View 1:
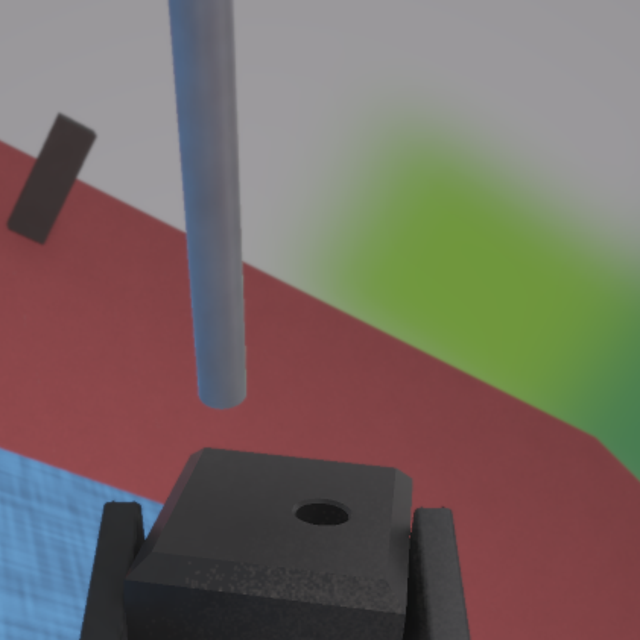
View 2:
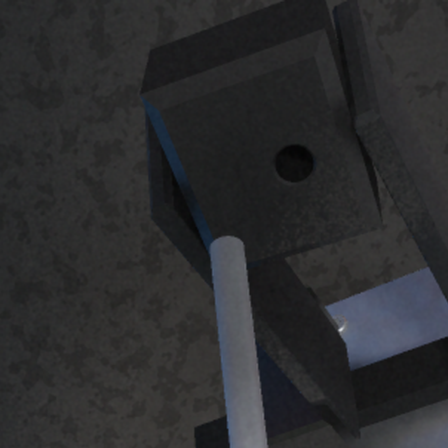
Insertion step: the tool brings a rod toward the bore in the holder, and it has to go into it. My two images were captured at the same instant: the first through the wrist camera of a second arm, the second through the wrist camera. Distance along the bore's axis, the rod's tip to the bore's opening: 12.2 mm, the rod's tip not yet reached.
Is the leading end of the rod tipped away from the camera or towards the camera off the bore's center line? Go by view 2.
Towards

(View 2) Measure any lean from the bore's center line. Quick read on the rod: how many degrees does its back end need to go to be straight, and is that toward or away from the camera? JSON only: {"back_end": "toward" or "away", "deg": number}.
{"back_end": "toward", "deg": 21}

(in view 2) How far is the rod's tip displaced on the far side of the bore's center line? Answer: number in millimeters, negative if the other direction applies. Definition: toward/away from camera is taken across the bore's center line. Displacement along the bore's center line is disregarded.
6

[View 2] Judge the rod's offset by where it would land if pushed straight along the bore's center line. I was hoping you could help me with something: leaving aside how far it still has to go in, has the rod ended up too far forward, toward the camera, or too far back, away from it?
back

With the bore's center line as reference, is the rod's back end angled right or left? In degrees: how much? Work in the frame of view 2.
Right, 7°

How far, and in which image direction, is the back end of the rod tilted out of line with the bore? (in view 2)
7° to the right
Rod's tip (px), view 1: (222, 392)
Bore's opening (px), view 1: (322, 511)
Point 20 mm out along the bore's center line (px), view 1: (339, 313)
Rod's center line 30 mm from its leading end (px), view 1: (205, 75)
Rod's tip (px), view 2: (226, 247)
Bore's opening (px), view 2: (294, 165)
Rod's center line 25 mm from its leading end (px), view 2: (245, 413)
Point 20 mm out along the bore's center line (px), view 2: (295, 241)
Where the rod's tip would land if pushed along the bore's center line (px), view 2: (230, 202)
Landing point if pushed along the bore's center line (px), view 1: (218, 509)
